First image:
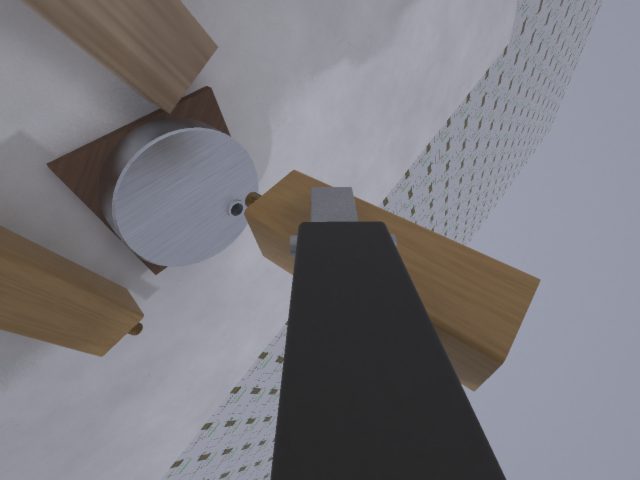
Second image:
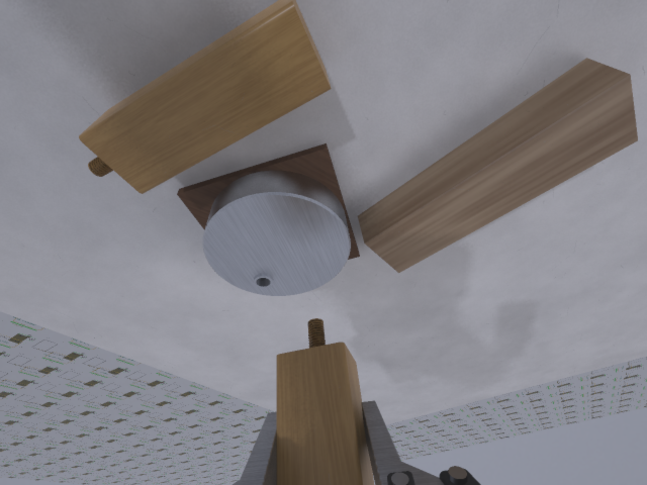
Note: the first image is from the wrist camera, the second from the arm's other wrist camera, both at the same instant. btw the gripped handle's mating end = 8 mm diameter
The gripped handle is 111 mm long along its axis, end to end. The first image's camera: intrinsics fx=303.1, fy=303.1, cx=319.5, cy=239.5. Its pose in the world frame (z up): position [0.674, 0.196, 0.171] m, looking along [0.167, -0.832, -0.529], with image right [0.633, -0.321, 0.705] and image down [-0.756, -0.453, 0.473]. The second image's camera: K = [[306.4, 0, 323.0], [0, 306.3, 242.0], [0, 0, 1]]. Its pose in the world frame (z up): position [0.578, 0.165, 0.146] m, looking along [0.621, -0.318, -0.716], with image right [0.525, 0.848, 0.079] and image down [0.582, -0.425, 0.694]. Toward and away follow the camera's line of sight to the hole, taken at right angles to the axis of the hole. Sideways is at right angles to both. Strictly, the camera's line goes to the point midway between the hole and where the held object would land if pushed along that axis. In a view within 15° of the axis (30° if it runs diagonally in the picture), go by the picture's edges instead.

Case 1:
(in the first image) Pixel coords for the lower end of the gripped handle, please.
[251, 199]
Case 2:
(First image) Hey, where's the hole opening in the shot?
[237, 209]
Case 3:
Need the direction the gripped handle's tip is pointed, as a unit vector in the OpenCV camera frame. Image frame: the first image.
[-0.77, -0.42, 0.48]
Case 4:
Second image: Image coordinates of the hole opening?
[263, 282]
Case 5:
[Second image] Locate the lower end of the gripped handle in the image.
[315, 321]
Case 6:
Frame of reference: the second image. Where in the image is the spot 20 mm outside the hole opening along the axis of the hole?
[261, 310]
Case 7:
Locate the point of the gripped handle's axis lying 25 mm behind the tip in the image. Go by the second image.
[319, 374]
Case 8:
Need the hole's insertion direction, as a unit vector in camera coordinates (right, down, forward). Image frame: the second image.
[-0.08, -0.69, 0.72]
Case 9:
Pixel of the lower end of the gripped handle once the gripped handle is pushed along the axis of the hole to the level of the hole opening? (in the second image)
[311, 265]
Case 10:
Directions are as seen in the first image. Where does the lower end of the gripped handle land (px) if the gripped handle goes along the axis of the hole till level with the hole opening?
[209, 170]
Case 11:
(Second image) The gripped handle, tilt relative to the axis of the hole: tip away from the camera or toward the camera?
Toward
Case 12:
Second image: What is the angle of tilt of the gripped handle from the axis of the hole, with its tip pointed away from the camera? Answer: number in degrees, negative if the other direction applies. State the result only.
-5
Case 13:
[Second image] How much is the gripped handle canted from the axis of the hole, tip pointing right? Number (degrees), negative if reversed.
-1
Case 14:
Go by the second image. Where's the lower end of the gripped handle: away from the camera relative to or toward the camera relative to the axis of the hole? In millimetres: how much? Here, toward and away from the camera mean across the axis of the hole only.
15.5 mm toward
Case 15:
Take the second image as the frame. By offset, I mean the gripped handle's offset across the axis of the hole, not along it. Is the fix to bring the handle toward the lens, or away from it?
Away from the lens, 15.5 mm.
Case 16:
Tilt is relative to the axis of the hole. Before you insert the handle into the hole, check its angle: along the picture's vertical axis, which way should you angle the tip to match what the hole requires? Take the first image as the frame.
Up
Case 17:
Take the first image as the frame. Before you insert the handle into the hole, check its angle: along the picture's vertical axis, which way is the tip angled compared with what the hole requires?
Down
